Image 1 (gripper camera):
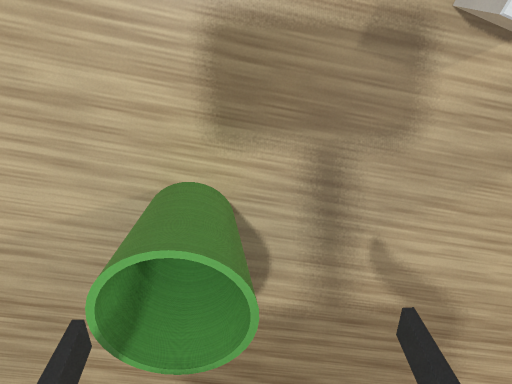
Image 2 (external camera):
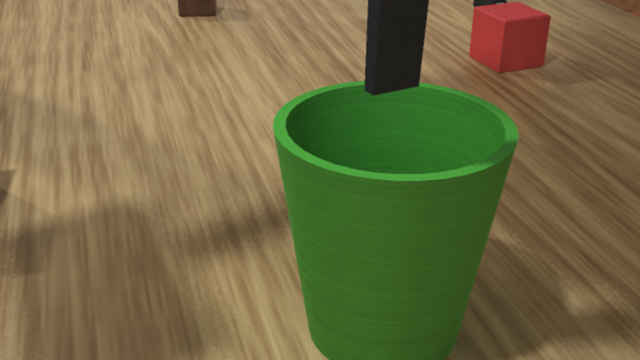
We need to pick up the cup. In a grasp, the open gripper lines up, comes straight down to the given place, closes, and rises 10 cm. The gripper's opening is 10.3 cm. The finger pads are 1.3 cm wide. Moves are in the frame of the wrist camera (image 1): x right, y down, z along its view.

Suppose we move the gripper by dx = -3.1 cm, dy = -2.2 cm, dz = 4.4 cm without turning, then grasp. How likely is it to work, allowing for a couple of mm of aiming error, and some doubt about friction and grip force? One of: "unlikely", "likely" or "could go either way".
likely
